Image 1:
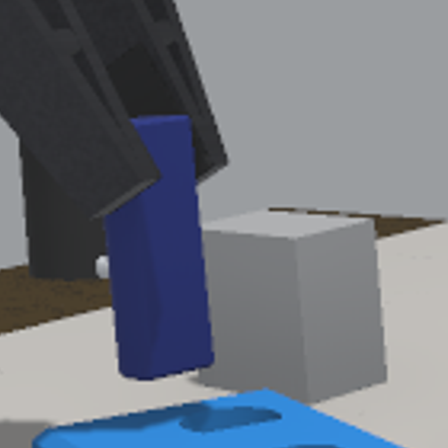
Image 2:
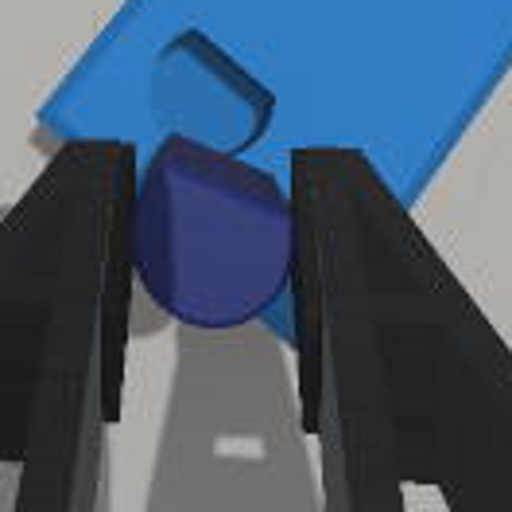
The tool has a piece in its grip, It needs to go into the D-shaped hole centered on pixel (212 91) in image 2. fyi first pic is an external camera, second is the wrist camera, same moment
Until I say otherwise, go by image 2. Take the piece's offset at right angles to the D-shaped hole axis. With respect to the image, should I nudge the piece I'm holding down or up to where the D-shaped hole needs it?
up
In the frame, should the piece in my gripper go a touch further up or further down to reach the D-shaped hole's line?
up
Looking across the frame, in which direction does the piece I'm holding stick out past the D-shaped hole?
To the left.
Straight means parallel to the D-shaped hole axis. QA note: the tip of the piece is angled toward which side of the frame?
Right
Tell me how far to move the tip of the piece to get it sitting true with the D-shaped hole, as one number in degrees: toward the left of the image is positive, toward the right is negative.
3°
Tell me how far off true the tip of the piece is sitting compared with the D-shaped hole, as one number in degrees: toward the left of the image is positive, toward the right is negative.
-3°
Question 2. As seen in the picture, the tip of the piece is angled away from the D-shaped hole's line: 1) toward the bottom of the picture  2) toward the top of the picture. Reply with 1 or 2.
2
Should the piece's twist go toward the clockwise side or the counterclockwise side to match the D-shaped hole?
clockwise
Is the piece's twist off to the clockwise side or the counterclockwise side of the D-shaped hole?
counterclockwise
